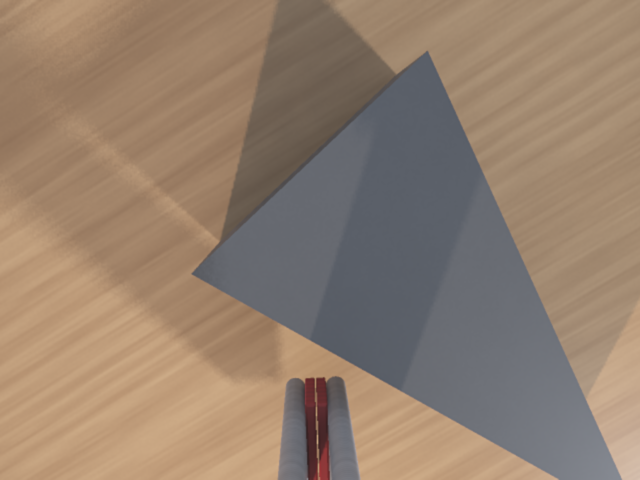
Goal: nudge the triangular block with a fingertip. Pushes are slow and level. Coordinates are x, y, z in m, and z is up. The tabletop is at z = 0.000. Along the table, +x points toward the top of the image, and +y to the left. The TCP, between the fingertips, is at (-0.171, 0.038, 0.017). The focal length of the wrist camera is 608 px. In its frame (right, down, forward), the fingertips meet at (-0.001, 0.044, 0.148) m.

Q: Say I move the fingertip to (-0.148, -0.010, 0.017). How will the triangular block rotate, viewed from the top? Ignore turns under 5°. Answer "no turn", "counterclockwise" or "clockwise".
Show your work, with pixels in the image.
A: The push goes from (316, 421) to (518, 329).
In the image, it goes mostly right.
The center of mass is at (410, 273).
The push's line passes below the center of mass.
Pushing right, below the center of mass, turns it counterclockwise.
Answer: counterclockwise
